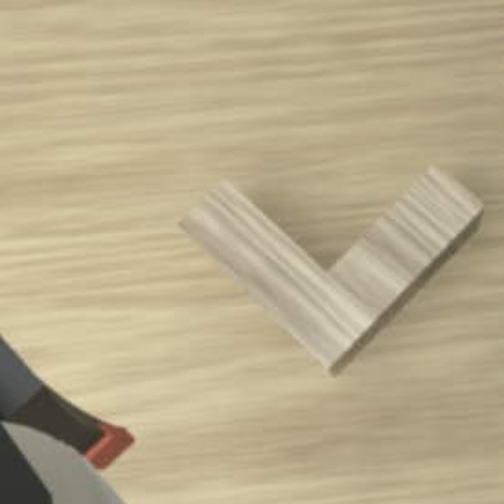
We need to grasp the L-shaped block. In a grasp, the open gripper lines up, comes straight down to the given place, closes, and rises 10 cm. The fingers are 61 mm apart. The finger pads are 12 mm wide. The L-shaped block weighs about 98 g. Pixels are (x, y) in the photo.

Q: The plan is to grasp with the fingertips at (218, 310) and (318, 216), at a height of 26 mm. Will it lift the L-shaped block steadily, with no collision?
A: Yes
